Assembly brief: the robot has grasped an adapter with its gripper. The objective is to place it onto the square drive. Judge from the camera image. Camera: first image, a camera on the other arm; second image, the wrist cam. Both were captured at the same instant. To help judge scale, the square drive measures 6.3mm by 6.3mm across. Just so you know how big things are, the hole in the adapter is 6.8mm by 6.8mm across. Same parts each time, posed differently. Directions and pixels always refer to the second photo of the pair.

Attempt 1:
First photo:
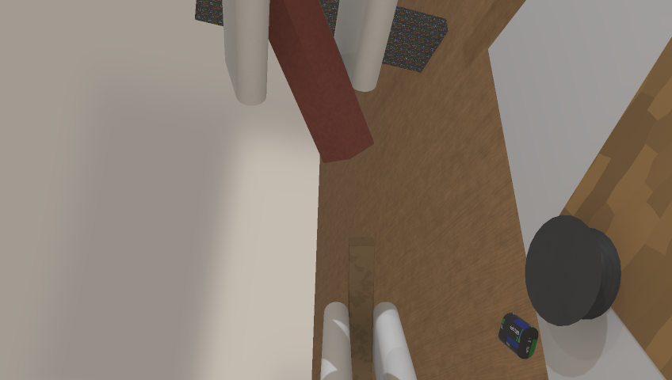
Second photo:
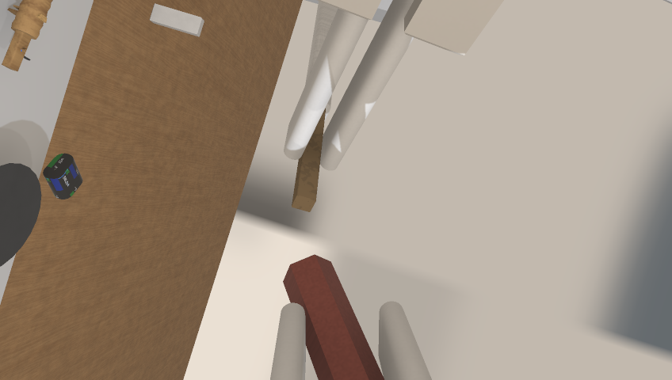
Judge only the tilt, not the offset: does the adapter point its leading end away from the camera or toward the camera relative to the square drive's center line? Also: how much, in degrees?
4 degrees away
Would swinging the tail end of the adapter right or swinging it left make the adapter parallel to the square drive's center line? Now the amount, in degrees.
24 degrees left
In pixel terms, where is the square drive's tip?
(303, 203)

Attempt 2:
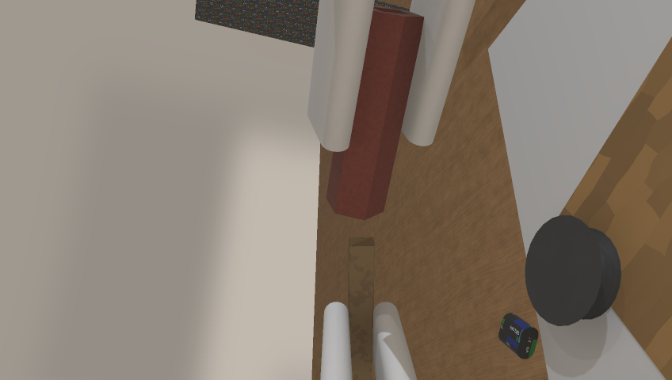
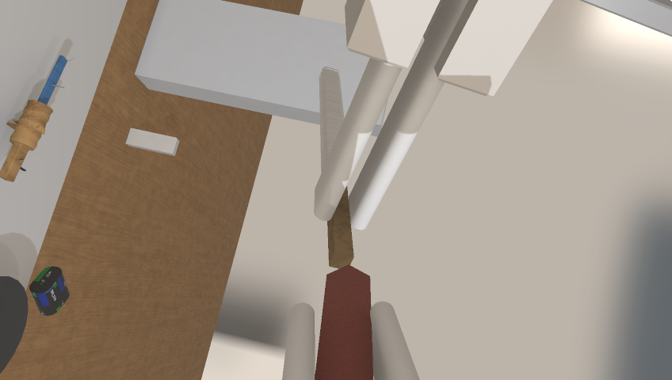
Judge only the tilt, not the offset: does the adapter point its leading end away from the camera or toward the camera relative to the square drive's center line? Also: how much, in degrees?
12 degrees away
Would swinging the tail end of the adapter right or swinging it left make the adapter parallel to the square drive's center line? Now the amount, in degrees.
4 degrees right
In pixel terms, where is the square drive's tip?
(341, 261)

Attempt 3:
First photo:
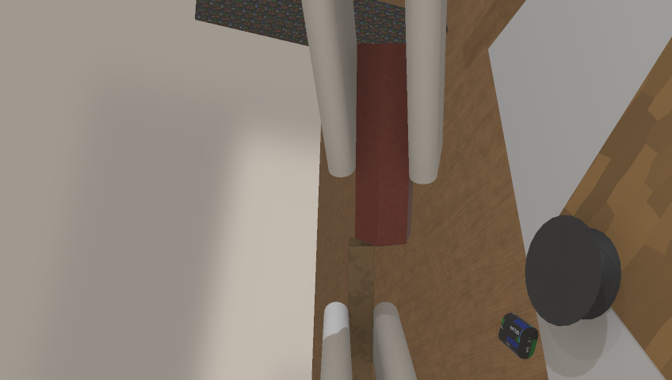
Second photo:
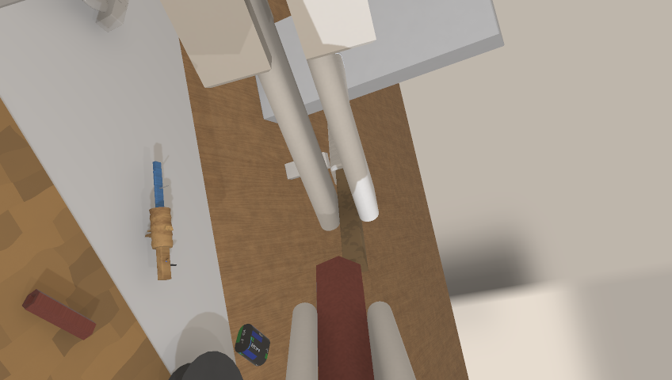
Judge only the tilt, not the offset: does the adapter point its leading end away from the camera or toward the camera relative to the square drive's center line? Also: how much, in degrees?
0 degrees
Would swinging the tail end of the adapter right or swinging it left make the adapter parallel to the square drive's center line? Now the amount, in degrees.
0 degrees
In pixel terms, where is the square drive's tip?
(355, 266)

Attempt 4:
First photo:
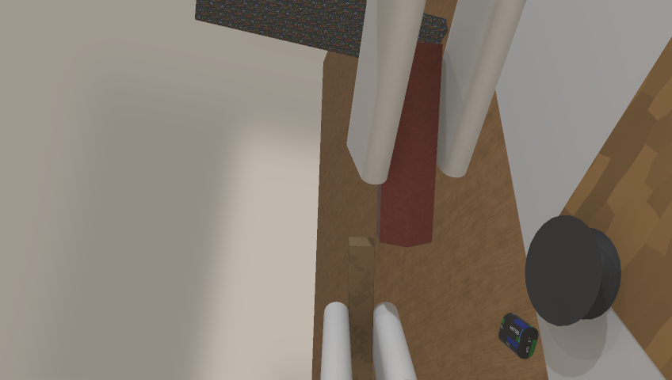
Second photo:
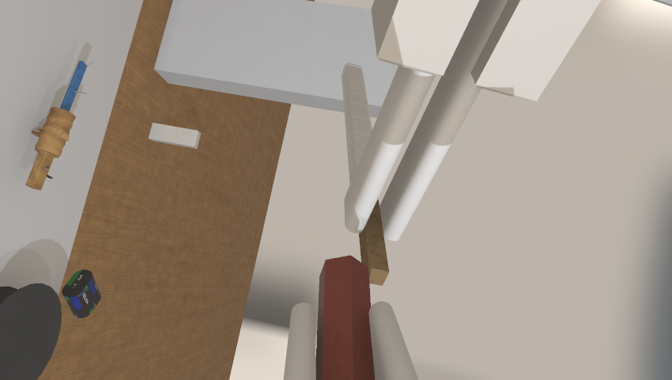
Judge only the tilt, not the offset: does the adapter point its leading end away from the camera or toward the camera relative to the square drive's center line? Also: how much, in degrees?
3 degrees toward
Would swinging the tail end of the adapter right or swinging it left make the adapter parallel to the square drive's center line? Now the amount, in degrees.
2 degrees right
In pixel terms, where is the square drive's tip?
(376, 276)
